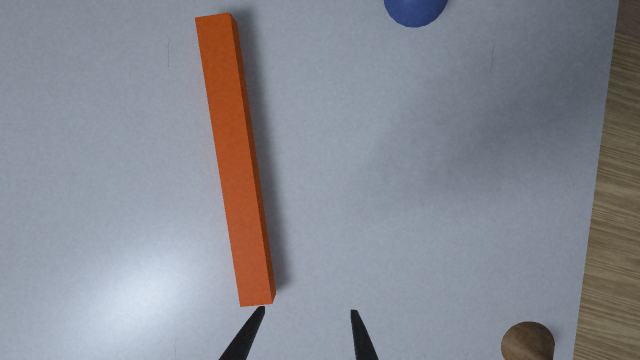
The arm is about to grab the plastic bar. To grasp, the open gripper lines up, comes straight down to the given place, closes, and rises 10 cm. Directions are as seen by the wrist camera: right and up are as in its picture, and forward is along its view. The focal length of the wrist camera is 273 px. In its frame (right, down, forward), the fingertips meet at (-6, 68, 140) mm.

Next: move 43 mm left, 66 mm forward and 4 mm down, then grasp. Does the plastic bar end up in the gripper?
Yes

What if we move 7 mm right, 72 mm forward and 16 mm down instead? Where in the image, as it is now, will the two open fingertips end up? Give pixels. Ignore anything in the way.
(293, 287) and (349, 289)
